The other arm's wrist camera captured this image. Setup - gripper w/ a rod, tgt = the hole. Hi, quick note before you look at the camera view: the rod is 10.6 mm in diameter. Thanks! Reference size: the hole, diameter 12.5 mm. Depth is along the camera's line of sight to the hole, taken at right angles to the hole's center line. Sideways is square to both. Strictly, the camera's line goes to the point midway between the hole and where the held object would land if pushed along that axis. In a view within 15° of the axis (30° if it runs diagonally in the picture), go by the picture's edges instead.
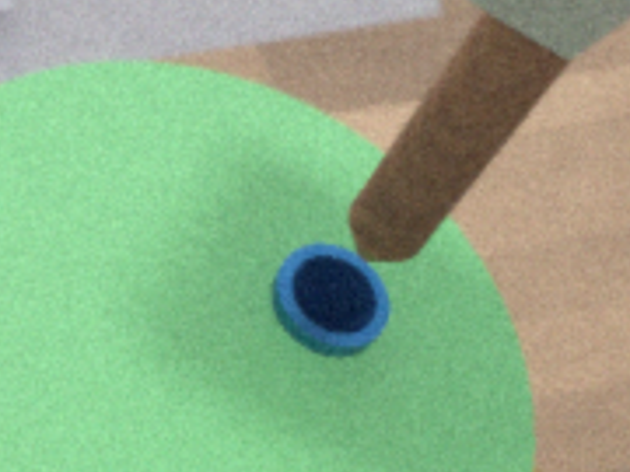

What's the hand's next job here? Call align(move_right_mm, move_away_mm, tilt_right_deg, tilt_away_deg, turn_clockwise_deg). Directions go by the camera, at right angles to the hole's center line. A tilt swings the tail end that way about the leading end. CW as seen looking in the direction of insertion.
align(-0.2, -0.7, 0, 0, 0)
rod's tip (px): (366, 253)
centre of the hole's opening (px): (334, 294)
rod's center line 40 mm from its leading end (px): (516, 50)
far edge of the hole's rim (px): (355, 266)
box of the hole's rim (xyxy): [291, 255, 377, 334]
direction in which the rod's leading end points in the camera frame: [-0.35, 0.50, 0.80]
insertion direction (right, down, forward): [-0.35, 0.50, 0.80]
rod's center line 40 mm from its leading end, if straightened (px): (516, 50)
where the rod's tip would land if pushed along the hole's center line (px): (338, 292)
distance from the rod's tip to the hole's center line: 0.7 mm
